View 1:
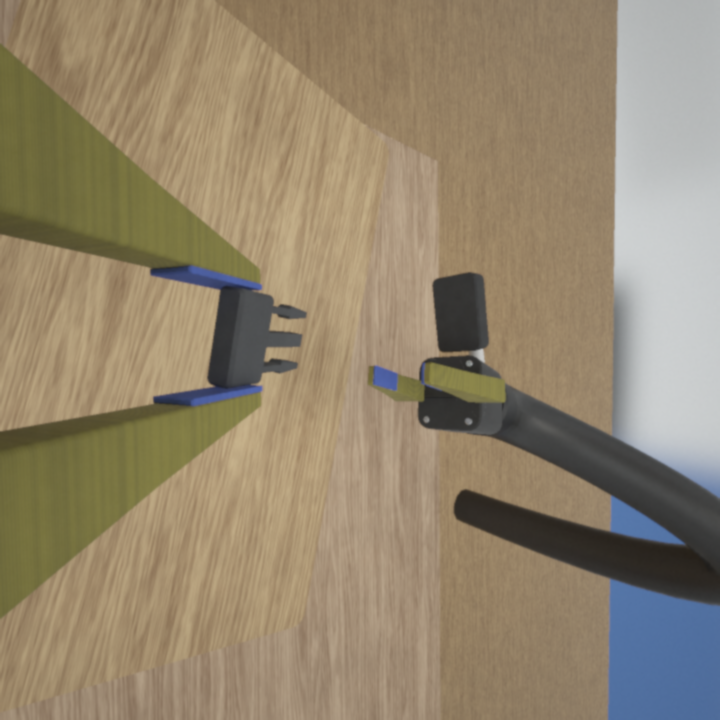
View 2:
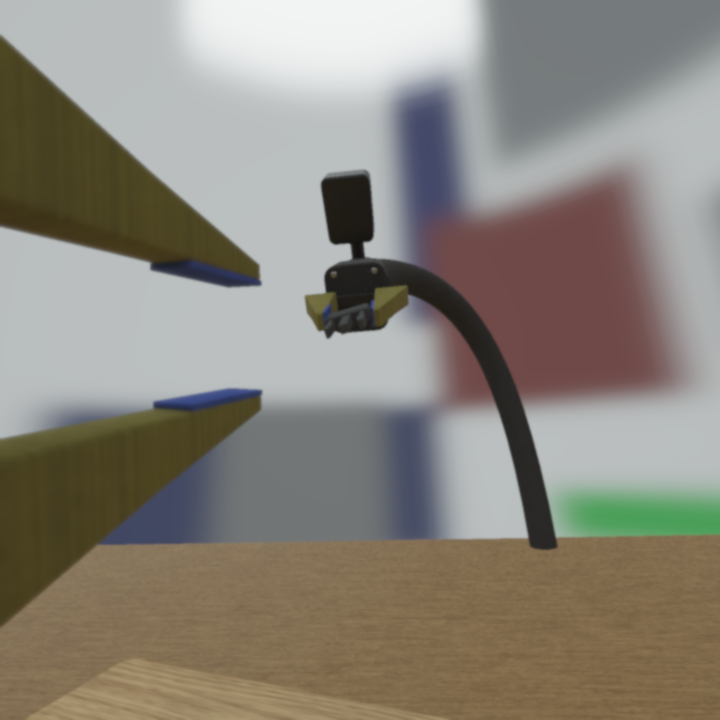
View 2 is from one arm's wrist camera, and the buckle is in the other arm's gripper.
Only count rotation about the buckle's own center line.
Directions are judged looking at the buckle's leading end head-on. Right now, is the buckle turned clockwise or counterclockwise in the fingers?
counterclockwise
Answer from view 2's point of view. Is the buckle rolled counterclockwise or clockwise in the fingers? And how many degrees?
counterclockwise, 11 degrees
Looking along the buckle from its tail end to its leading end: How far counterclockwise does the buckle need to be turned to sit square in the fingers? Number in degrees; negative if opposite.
11
